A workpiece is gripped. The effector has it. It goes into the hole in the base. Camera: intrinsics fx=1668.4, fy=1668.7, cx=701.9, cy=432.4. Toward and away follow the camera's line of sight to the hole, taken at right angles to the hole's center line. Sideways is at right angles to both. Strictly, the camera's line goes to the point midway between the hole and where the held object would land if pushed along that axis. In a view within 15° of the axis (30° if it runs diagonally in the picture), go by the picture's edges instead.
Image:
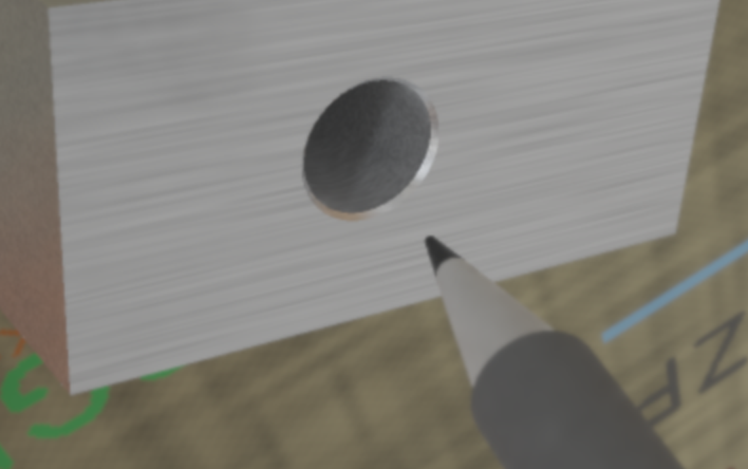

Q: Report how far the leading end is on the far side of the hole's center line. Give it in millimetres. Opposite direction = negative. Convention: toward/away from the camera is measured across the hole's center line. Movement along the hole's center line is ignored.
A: -4.1
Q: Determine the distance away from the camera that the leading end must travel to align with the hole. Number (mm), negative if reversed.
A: +4.1
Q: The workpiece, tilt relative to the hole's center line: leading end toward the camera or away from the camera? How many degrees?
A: Away, 12.7°
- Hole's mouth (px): (372, 150)
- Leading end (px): (430, 240)
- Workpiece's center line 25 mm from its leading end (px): (554, 415)
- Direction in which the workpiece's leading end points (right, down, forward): [-0.44, -0.54, 0.71]
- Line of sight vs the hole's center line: 42.1°
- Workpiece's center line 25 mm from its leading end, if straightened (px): (631, 414)
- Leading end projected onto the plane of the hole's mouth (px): (322, 148)
